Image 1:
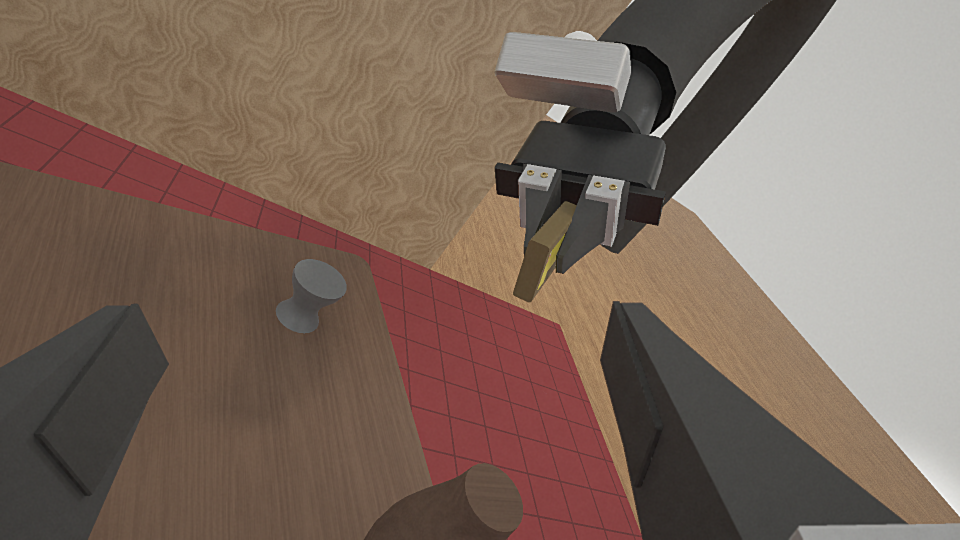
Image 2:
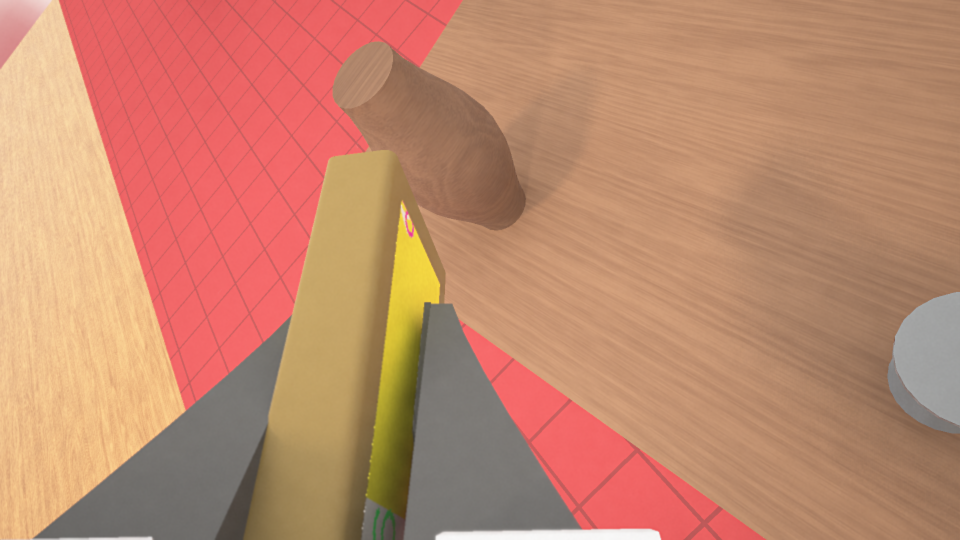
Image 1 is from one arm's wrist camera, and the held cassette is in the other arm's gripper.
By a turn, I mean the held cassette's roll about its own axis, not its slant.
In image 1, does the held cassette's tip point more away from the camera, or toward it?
toward

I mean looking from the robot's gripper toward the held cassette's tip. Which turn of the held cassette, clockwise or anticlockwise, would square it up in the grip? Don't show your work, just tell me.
clockwise

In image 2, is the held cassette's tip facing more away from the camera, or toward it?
away
